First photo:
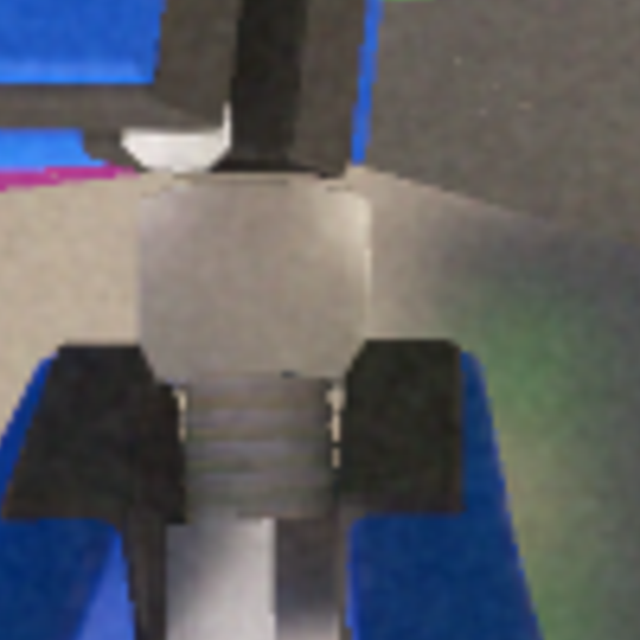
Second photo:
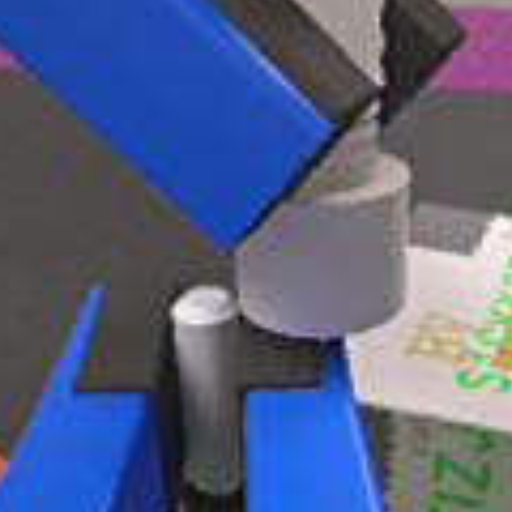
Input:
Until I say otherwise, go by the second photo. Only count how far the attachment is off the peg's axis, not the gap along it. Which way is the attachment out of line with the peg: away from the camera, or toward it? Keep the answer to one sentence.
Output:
It is out of line toward the camera.
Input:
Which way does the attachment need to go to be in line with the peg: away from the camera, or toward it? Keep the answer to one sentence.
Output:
It needs to go away from the camera.
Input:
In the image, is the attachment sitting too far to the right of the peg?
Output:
Yes
